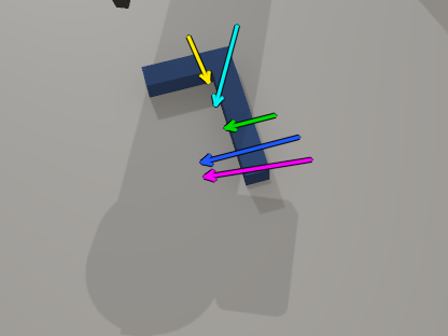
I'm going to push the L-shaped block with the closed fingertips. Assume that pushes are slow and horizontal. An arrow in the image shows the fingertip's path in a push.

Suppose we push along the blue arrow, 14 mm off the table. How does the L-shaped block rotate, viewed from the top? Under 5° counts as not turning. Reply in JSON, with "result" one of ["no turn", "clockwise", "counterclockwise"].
{"result": "clockwise"}
